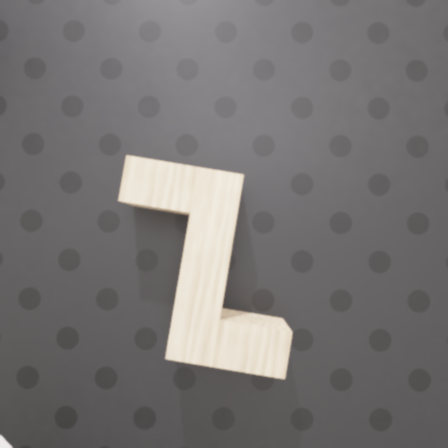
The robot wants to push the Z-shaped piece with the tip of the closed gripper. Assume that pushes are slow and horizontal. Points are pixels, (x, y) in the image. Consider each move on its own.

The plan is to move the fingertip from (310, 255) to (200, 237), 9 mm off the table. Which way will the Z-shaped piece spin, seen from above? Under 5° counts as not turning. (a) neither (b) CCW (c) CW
b

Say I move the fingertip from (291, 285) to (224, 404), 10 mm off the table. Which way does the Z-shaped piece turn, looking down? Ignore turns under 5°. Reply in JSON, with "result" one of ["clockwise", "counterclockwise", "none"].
{"result": "clockwise"}

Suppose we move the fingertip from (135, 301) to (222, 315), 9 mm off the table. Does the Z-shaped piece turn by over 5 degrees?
Yes

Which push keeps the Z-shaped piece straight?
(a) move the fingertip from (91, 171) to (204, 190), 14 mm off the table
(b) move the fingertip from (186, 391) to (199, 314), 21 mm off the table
(b)

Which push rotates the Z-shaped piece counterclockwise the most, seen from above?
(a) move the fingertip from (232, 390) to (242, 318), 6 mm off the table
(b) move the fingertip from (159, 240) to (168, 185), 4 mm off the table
(a)

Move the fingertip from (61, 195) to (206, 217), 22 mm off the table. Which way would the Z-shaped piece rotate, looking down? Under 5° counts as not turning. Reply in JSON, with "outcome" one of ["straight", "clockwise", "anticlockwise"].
{"outcome": "clockwise"}

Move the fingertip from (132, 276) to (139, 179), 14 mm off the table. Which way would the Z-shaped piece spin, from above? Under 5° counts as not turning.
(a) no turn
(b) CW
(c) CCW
b

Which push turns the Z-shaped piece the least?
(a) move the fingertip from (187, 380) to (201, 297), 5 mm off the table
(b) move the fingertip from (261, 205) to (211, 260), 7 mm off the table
(a)
